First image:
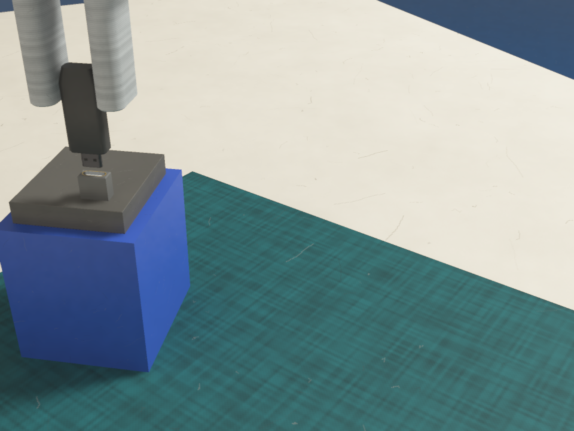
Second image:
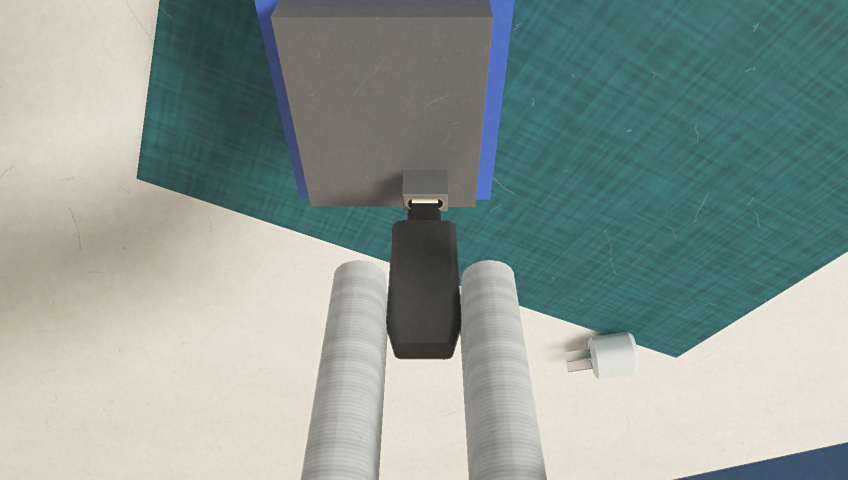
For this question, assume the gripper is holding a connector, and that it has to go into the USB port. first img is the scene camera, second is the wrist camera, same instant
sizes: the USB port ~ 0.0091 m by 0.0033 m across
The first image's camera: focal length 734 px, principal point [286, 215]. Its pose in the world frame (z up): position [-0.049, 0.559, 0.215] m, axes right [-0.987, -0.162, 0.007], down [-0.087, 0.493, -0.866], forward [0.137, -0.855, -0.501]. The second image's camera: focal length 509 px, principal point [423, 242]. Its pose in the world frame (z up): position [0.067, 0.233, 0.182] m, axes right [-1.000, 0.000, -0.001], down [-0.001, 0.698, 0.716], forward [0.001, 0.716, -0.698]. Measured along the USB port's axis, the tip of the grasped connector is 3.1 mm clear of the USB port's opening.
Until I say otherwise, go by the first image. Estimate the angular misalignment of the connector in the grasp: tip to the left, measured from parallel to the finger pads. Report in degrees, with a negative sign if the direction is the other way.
-0.2
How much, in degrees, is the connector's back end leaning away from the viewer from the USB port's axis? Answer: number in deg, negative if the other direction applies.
-0.1
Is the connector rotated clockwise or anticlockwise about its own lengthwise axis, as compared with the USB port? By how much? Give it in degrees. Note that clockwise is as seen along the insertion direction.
0.0 deg
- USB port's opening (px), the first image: [94, 173]
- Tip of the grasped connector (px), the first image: [92, 166]
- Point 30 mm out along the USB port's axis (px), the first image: [84, 100]
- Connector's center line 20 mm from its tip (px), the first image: [85, 118]
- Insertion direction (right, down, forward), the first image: [-0.01, 0.87, 0.50]
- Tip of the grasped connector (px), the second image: [424, 211]
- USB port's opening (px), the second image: [425, 203]
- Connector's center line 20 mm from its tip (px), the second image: [424, 272]
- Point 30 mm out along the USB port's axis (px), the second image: [425, 297]
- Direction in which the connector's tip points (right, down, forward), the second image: [0.00, -0.72, 0.70]
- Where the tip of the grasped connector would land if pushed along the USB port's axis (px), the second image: [424, 203]
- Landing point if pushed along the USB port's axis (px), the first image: [93, 173]
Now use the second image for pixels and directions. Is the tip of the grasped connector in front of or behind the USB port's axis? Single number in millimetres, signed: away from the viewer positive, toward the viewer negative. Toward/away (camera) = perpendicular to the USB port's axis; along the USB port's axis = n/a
-0.2
